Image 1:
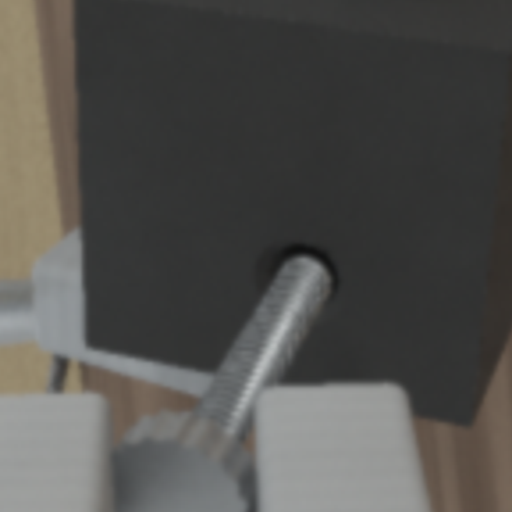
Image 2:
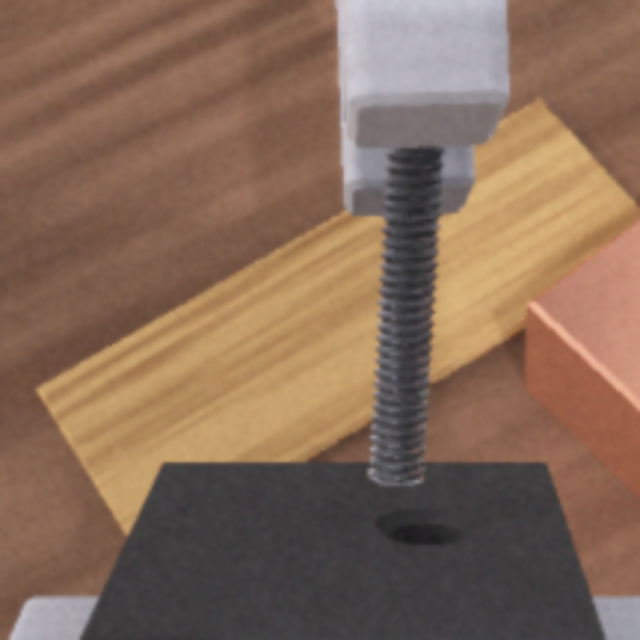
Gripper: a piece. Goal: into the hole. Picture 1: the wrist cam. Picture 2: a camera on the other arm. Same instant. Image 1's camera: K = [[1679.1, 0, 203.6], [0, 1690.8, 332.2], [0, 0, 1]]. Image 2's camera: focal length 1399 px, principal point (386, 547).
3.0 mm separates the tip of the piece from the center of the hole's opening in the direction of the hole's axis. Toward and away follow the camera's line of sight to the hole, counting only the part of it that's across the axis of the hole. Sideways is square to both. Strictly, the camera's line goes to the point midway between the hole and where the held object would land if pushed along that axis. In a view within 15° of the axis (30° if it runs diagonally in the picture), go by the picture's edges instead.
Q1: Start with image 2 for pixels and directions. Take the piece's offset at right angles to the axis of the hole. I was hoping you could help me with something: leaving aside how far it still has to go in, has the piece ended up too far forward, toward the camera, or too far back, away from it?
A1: back

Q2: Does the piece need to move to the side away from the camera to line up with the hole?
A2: No

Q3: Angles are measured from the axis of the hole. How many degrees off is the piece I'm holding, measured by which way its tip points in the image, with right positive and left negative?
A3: -3.1°

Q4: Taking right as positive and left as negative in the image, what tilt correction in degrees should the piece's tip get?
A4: 3.1°

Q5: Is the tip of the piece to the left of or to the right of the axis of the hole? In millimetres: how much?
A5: left, 2.1 mm

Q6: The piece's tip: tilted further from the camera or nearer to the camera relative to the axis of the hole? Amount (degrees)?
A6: further, 0.1°
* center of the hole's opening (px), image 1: (300, 282)
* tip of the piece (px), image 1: (306, 279)
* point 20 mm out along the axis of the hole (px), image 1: (208, 421)
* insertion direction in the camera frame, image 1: [0.35, -0.48, 0.80]
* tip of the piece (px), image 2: (396, 479)
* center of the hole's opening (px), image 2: (426, 525)
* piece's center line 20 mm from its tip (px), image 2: (413, 187)
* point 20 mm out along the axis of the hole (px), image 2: (429, 236)
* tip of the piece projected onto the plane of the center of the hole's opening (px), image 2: (396, 518)
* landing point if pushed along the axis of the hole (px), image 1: (318, 260)
